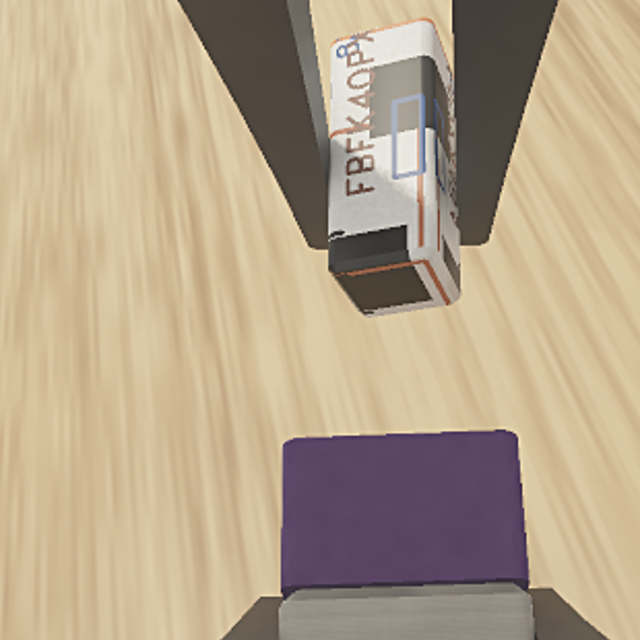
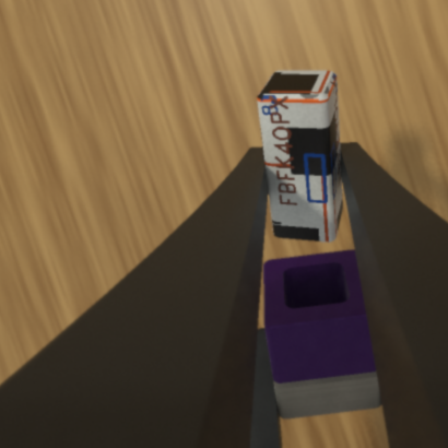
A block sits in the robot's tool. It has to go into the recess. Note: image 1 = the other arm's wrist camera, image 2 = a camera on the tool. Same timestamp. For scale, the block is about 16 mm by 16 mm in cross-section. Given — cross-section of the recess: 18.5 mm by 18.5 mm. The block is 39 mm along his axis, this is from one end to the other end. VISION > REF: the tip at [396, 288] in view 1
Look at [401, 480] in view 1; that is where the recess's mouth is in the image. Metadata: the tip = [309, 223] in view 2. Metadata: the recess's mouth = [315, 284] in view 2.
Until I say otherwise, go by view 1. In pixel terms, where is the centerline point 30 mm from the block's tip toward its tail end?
[395, 111]
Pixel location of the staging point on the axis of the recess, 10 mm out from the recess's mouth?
[398, 417]
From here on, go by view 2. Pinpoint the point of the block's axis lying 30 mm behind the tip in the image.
[300, 119]
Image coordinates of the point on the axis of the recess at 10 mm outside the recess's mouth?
[311, 255]
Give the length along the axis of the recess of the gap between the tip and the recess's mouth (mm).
26.1 mm
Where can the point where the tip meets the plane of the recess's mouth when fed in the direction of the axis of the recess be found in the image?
[318, 303]
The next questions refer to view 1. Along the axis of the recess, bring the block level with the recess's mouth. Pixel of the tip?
[402, 454]
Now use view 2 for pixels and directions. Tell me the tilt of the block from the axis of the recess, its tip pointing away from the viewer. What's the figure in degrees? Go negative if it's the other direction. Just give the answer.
5
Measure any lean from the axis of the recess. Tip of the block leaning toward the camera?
No
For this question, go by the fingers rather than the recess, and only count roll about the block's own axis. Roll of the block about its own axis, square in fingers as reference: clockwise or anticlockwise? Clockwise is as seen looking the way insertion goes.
clockwise
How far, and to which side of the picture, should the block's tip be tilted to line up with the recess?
2° to the right
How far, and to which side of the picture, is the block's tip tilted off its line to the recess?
2° to the left
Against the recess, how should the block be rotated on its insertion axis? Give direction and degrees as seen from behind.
Anticlockwise 16°
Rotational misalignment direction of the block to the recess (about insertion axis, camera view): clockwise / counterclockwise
clockwise
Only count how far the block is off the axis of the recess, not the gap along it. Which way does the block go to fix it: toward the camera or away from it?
Away from the camera, 8.6 mm.
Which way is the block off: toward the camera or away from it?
Toward the camera, 8.6 mm.
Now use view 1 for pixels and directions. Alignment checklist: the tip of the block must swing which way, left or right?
right
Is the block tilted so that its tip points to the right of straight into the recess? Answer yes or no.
no
